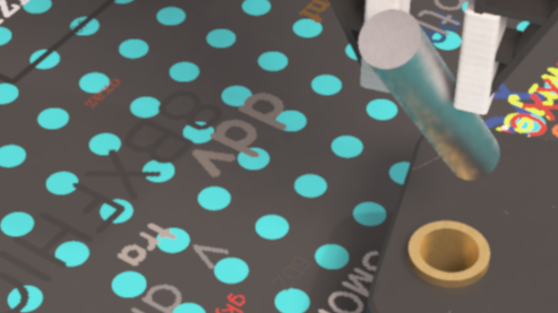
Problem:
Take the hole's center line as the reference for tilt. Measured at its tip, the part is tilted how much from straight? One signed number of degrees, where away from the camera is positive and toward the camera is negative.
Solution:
+29.6°

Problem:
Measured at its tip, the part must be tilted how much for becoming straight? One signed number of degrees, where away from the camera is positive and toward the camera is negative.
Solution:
-29.6°

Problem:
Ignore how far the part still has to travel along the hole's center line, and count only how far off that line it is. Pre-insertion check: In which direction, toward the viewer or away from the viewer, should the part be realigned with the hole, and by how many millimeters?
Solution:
Away from the viewer, 2.9 mm

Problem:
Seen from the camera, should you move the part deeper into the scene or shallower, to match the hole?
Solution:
Deeper

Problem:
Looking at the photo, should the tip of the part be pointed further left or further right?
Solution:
It should be pointed further left.

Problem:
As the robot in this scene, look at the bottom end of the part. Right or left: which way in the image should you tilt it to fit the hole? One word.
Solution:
left

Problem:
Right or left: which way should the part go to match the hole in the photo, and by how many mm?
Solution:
Left, 2.5 mm

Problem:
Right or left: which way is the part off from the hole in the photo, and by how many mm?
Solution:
Right, 2.5 mm
